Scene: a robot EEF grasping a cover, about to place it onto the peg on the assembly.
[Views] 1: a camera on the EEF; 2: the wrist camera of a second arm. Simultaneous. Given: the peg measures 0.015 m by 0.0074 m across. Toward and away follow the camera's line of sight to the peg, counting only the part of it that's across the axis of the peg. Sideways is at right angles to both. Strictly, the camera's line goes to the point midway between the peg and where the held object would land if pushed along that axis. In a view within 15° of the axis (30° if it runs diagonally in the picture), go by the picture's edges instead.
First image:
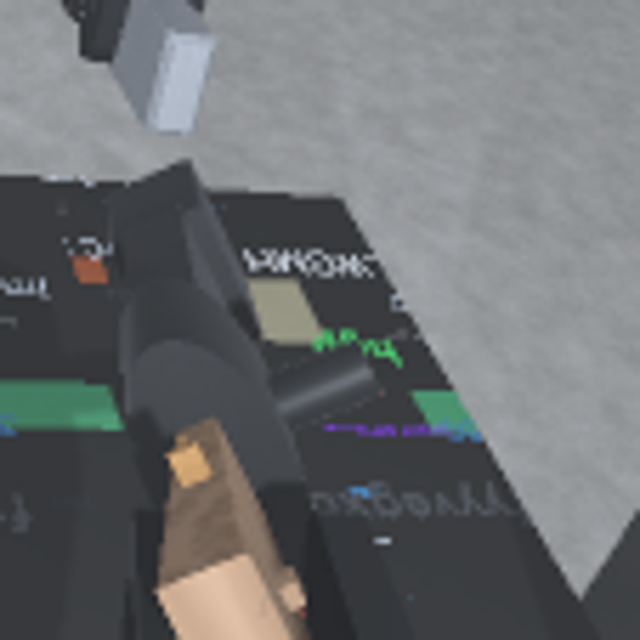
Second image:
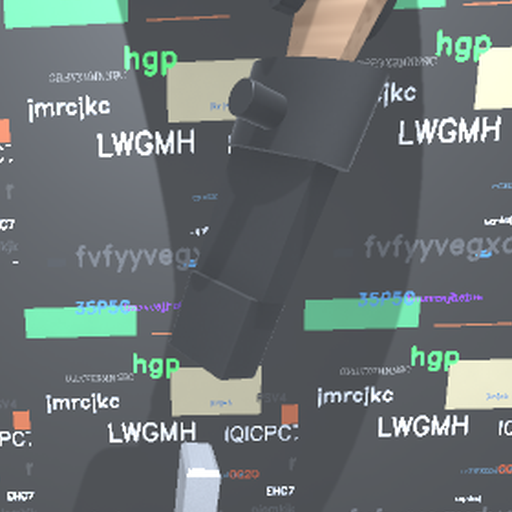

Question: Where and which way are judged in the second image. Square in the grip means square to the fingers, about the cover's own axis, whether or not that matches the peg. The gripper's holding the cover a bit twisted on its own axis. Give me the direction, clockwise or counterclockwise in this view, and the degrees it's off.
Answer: Counterclockwise, 27°
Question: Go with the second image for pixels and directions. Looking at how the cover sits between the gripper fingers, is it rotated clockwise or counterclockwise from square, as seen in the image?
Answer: Counterclockwise
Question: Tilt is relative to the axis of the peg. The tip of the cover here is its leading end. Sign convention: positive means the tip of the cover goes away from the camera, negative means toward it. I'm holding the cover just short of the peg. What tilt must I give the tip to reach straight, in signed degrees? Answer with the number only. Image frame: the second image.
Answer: -3
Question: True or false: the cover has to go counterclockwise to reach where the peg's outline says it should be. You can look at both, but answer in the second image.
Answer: False.
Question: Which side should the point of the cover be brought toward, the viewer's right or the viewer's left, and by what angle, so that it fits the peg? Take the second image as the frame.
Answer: The viewer's right, 13°
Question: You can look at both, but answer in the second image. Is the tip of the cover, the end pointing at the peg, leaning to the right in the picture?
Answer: No
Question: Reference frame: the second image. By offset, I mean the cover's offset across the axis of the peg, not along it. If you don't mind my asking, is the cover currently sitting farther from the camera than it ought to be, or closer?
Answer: farther
